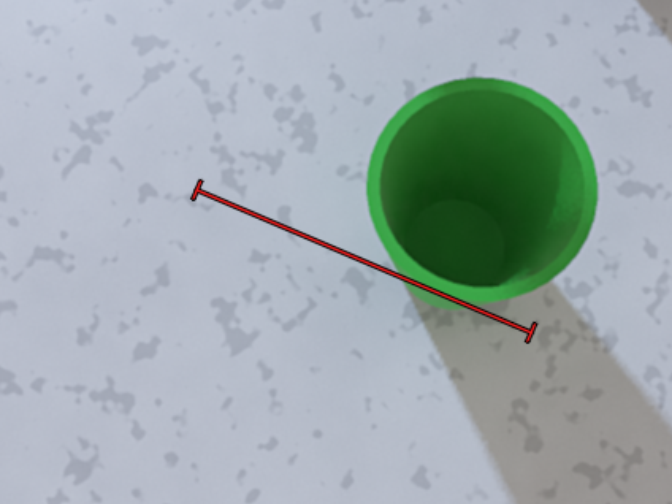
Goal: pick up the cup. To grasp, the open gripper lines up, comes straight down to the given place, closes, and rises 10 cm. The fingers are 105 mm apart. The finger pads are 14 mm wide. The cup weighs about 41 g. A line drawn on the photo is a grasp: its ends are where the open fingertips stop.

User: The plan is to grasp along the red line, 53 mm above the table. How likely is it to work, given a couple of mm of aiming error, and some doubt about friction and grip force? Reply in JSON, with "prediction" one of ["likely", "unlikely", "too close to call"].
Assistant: {"prediction": "unlikely"}
